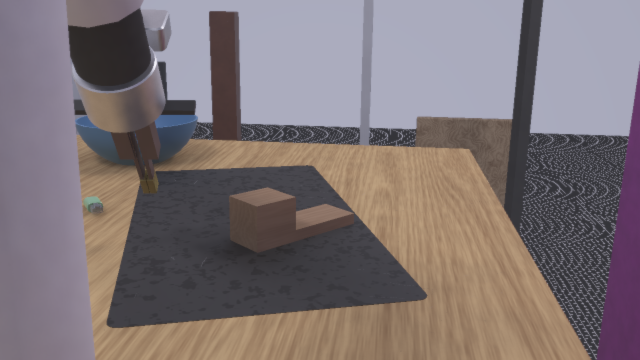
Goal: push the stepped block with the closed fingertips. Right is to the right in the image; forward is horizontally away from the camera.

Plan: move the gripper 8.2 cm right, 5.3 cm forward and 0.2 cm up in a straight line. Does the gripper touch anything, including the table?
No
